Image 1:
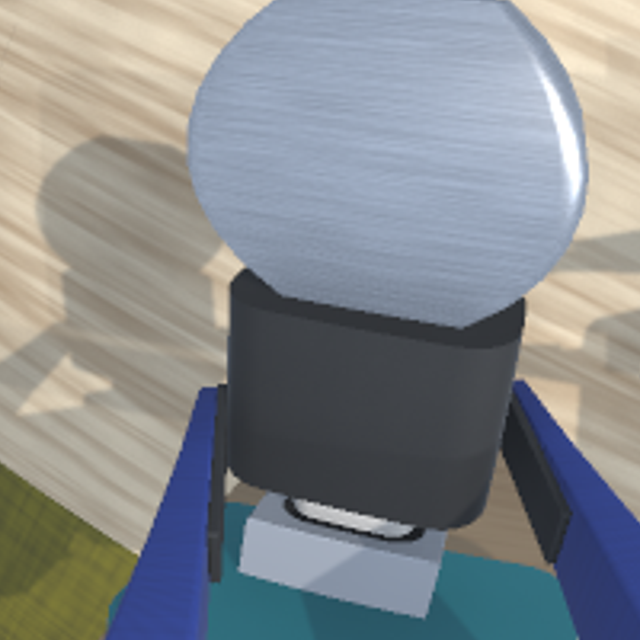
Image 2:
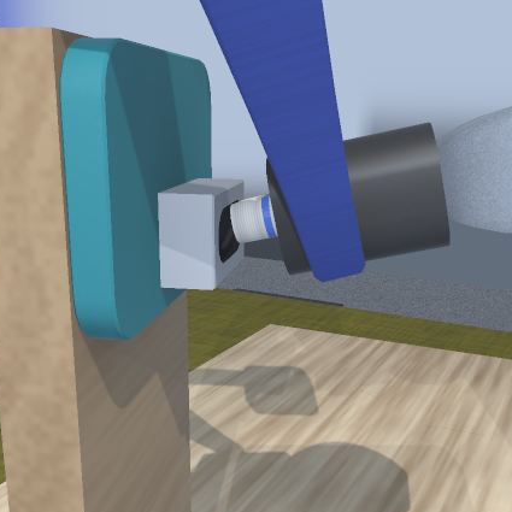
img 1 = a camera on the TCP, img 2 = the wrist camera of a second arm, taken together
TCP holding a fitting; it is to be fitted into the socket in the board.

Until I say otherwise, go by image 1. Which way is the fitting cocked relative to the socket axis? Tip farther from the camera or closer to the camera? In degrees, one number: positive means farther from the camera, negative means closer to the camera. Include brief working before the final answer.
If it were straight, the fitting would be seen about 61° from end-on
It's seen about 49° from end-on
Its back end leans 61 - 49 = 12° closer to the camera, so its tip points farther from the camera
Final answer: 12

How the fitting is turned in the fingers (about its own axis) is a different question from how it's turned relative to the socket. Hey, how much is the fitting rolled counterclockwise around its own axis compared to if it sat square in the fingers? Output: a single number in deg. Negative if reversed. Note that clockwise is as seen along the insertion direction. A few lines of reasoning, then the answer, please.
Across its tip, its midline runs from (296, 497) to (413, 525)
Square in the fingers, that would run from (293, 512) to (414, 510)
So it's rolled about 22° clockwise
Final answer: -22

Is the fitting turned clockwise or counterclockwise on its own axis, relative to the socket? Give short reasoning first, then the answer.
Across its tip, its midline runs from (296, 497) to (413, 525)
Matched to the socket, that would run from (295, 499) to (414, 523)
So it's rolled about 3° clockwise
Final answer: clockwise

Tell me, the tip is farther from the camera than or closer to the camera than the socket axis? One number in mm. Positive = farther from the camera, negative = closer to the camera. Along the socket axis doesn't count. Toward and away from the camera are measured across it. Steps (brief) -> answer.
Image 1: tip at (354, 511), socket at (353, 517)
Image 2: tip at (240, 220), socket at (230, 230)
Let g be the gap along the axis, d the offset away from image 1's camera, and s the offset to the right in image 1
s ≈ -0.1 mm
In image 1 it looks 0.9 mm out along the axis: 0.88 g + 0.48 d = 0.9
In image 2 it looks -2.2 mm across the axis (down is positive): 0.96 d + 0.27 s = -2.2
Solving: g = 2.3 mm, d = -2.3 mm
Final answer: -2.3

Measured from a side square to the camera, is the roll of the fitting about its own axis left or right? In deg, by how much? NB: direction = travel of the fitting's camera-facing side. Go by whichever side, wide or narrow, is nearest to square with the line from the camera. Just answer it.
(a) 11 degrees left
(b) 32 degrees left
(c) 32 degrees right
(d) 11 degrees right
a
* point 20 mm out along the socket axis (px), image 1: (373, 417)
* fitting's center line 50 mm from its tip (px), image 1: (383, 249)
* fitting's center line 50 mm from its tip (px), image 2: (466, 175)
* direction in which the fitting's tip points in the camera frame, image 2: [-0.97, 0.17, 0.17]
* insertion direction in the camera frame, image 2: [-0.99, -0.06, 0.14]
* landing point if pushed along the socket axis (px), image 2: (230, 220)
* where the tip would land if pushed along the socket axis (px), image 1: (352, 522)

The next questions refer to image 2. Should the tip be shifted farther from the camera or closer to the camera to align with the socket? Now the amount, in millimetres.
farther, 0.5 mm
